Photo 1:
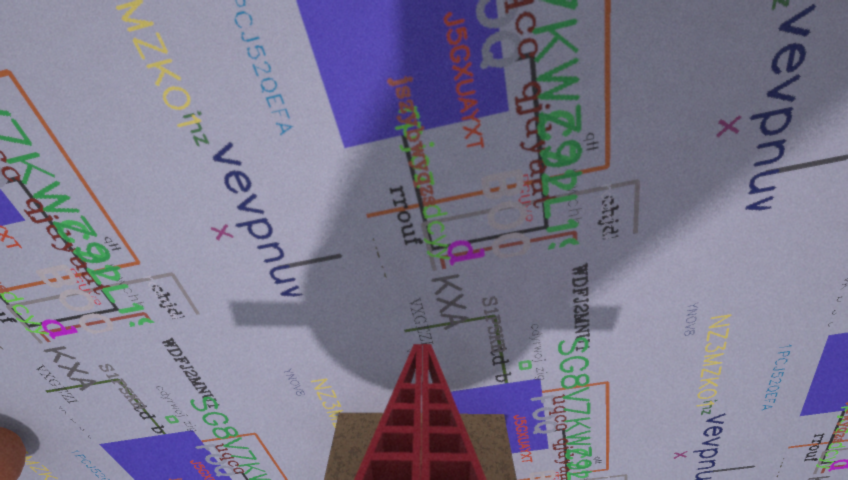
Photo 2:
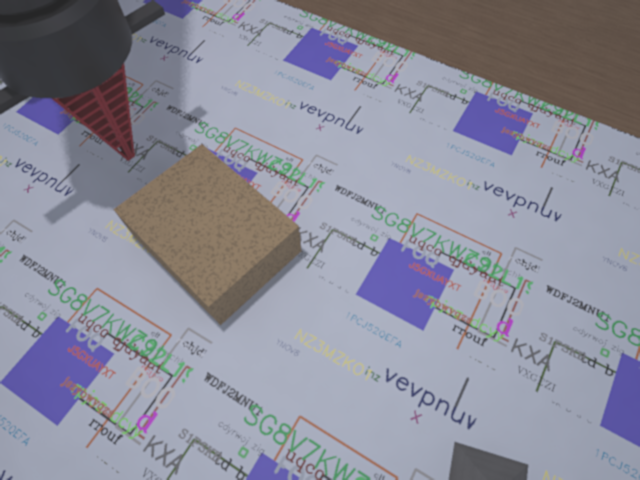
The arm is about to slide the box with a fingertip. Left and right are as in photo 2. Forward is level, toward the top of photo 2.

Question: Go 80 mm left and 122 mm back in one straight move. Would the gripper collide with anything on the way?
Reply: No.
